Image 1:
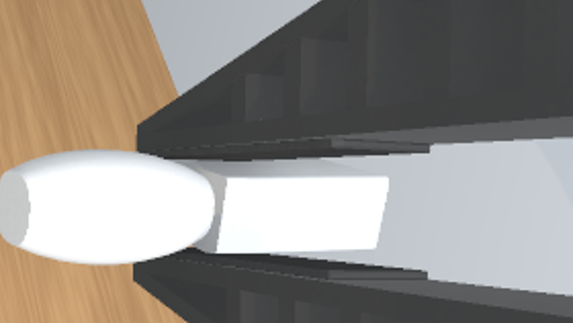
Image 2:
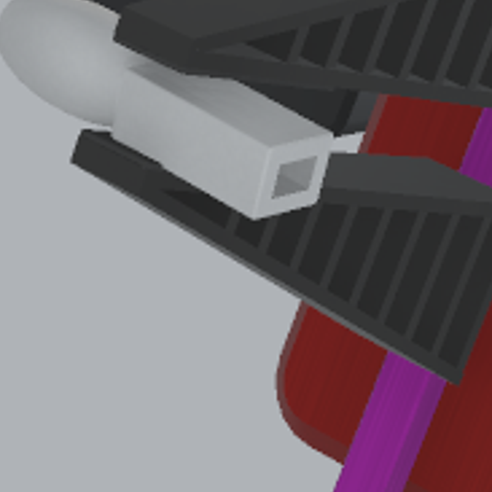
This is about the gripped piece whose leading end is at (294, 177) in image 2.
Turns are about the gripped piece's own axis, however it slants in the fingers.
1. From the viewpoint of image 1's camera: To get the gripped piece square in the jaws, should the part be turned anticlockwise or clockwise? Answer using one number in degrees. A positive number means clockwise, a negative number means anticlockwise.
-14
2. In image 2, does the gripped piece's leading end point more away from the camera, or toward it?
Toward
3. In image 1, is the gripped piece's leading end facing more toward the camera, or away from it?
Away
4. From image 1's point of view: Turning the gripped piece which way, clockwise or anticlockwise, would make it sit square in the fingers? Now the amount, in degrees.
14 degrees anticlockwise
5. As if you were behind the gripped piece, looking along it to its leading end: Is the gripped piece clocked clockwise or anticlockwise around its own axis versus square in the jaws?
Clockwise
